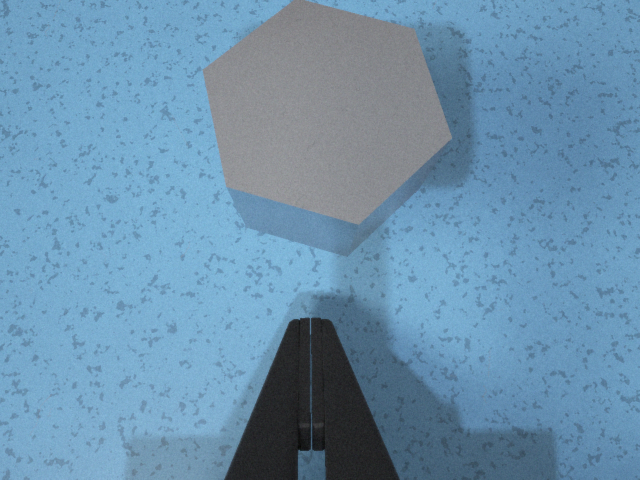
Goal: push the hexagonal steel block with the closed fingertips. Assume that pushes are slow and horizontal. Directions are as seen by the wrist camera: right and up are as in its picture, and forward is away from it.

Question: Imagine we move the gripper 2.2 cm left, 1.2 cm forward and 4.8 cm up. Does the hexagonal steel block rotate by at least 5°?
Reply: Yes.
